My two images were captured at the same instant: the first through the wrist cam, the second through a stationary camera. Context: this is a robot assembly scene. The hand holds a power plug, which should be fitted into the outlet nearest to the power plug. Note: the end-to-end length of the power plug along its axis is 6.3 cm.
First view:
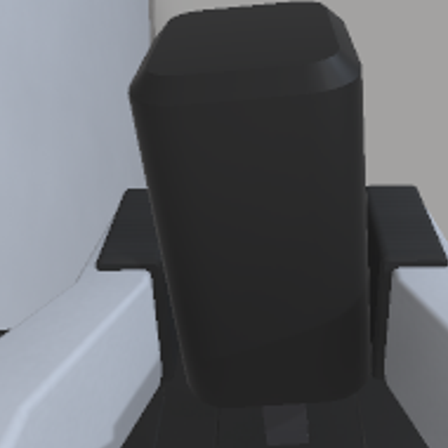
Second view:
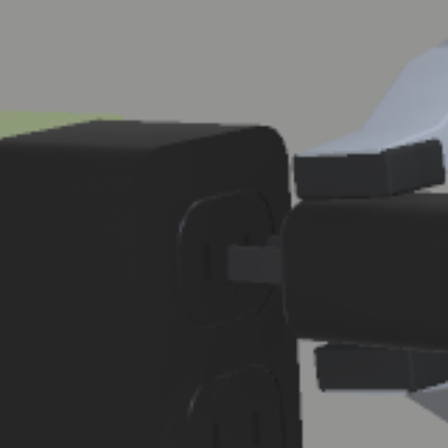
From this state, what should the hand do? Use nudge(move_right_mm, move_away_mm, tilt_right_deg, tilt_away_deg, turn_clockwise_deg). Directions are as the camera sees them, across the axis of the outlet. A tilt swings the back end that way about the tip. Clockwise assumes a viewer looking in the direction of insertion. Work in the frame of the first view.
nudge(-0.2, 0.0, 0, 0, 0)
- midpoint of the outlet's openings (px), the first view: (287, 427)
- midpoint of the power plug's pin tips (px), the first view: (286, 406)
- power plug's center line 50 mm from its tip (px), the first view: (255, 131)
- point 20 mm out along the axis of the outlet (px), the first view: (277, 336)
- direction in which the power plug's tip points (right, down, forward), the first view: [0.10, 0.90, 0.42]
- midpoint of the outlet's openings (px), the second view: (227, 257)
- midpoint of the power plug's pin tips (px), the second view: (249, 257)
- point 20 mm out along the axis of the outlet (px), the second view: (318, 263)
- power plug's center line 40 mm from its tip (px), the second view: (437, 271)
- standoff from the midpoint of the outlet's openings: 4.9 mm
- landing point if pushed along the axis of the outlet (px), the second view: (227, 256)
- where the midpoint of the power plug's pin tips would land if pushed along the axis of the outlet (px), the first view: (289, 427)
